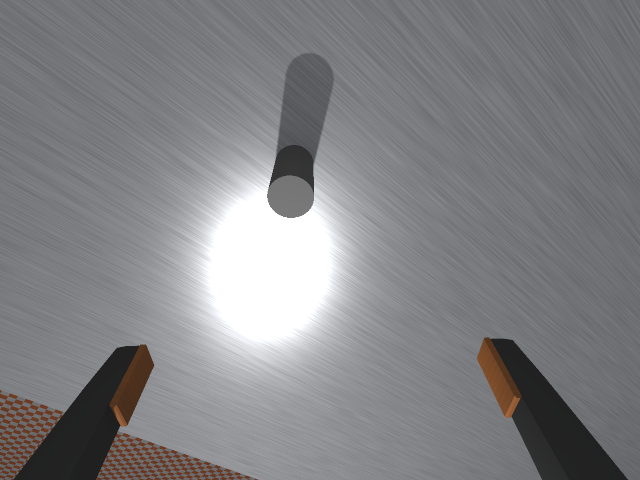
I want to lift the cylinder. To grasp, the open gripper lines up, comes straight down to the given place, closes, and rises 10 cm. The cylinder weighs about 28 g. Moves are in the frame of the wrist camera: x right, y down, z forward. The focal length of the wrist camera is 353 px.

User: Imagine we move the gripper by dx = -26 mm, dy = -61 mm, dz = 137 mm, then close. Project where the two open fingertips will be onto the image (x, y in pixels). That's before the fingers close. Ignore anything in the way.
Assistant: [209, 200] and [351, 198]

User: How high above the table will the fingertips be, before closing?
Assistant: 19 mm

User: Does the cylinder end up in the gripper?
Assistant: No.

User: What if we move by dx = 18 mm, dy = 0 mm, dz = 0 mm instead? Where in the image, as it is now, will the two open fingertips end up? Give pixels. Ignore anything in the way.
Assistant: [212, 354] and [539, 347]

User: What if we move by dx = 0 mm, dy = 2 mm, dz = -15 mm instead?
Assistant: [123, 381] and [505, 372]

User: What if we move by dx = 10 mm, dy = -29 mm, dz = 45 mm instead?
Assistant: [224, 250] and [454, 246]
